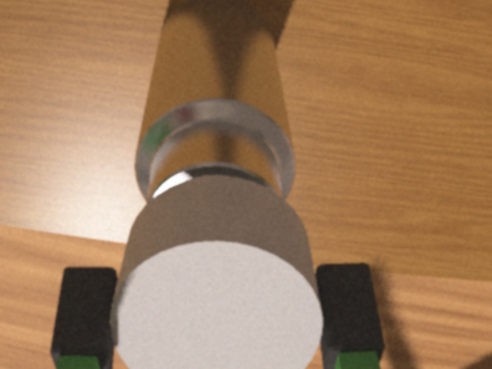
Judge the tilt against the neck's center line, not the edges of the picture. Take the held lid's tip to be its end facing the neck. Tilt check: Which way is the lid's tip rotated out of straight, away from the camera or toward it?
The tip is rotated 5° away from the camera.
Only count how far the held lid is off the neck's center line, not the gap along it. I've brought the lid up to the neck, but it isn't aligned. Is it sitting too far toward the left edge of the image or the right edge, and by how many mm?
The right edge, 0.7 mm
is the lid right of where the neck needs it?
yes
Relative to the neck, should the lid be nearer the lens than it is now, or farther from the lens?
Farther
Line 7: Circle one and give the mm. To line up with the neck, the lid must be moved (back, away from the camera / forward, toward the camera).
Back, away from the camera, 6.0 mm
